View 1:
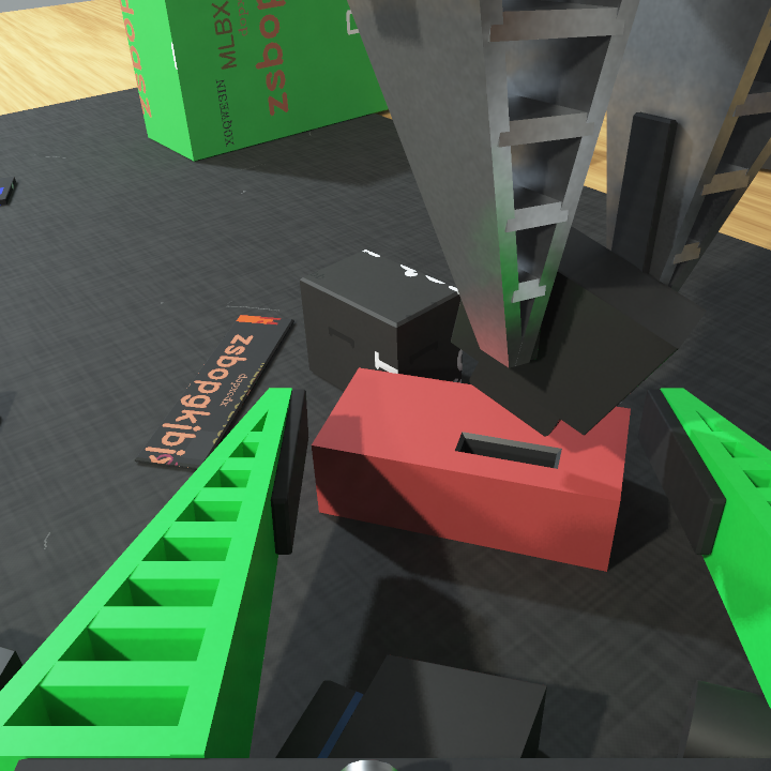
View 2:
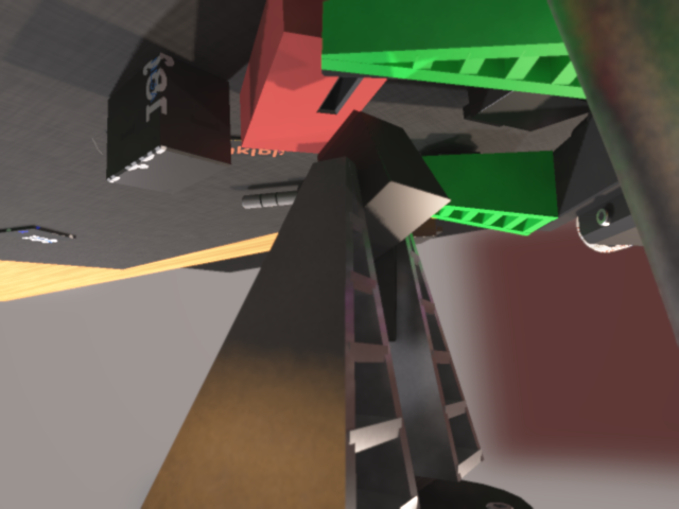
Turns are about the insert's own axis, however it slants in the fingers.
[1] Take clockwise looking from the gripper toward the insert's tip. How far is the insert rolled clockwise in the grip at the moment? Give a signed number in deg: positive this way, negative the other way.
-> -25.0
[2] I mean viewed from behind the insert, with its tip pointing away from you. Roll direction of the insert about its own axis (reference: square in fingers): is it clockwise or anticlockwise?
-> Anticlockwise
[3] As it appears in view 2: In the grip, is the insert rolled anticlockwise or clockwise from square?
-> Anticlockwise
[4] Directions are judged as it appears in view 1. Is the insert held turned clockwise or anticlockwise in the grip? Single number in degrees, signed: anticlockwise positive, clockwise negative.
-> 25.0
